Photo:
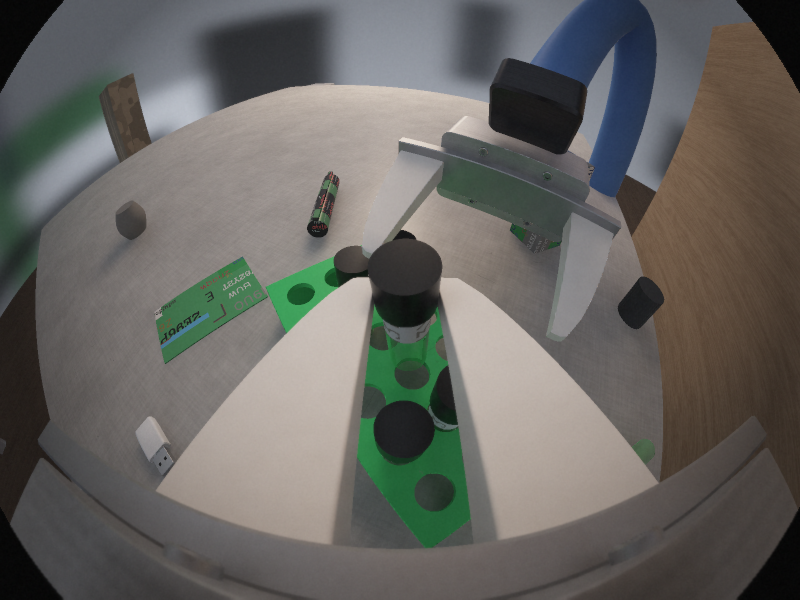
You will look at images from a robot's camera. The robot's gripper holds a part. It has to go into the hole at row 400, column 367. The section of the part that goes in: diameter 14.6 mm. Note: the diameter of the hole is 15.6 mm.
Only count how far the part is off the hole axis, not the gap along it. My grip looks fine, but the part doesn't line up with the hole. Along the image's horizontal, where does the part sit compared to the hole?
To the right of it.

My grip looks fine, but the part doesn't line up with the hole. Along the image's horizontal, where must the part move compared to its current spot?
To the left of it.

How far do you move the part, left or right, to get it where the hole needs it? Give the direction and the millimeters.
16.2 mm left

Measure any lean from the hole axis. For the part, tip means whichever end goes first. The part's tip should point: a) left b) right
a

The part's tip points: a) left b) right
b

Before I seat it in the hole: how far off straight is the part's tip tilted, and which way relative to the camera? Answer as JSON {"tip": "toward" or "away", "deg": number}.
{"tip": "away", "deg": 6}

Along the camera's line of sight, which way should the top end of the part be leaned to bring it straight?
Away from the camera

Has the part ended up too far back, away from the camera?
Yes

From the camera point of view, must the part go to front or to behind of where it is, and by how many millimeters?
To front, 15.7 mm

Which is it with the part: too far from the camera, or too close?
Too far from the camera, 15.7 mm.
